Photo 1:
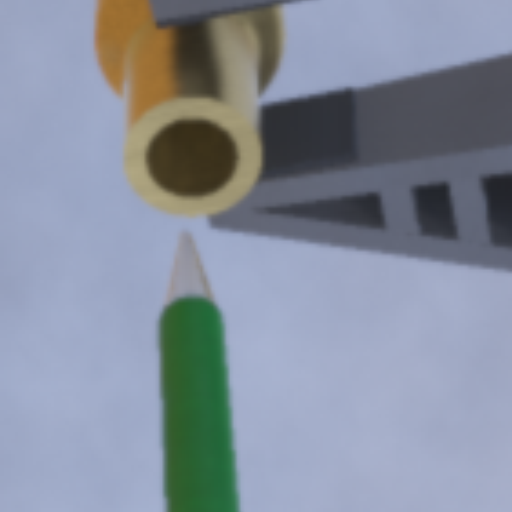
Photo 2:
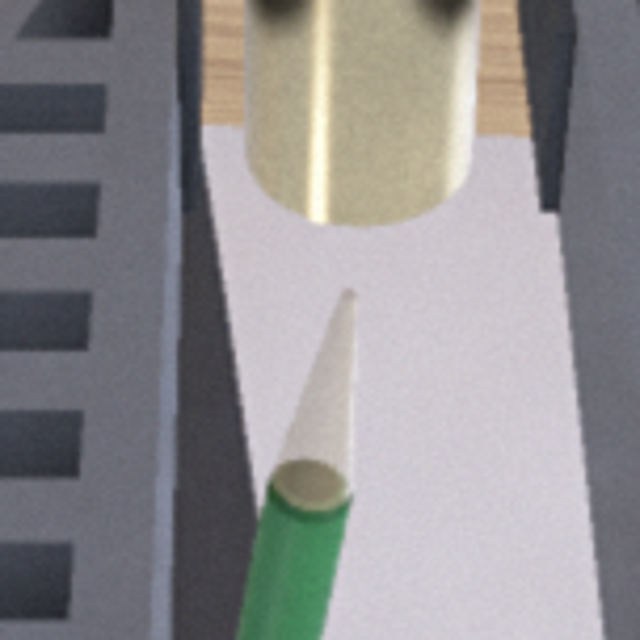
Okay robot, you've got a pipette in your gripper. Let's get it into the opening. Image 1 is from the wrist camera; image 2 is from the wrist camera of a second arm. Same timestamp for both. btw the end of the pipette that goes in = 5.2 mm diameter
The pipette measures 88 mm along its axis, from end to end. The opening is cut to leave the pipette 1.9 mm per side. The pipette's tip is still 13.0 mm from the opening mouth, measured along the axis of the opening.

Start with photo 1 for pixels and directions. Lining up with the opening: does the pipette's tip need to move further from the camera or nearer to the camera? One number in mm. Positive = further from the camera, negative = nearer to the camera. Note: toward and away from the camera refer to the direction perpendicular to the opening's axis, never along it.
0.1

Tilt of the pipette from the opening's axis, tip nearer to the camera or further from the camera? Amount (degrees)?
Further, 8 degrees

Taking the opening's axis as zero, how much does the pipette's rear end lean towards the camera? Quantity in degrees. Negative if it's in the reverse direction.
8
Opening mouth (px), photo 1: (192, 158)
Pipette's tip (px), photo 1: (185, 235)
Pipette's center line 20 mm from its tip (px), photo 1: (192, 340)
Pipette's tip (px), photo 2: (349, 295)
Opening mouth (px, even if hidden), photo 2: (357, 146)
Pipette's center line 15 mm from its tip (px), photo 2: (314, 466)
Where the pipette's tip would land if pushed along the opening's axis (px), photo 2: (353, 139)
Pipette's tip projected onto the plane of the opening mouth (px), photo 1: (184, 157)

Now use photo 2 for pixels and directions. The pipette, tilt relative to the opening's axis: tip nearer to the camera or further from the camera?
Further

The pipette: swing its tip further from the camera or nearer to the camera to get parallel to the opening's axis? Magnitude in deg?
Nearer, 3 degrees

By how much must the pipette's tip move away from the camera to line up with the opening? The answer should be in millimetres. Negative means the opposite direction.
-0.7

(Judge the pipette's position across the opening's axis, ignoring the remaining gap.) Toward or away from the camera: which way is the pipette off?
Away from the camera
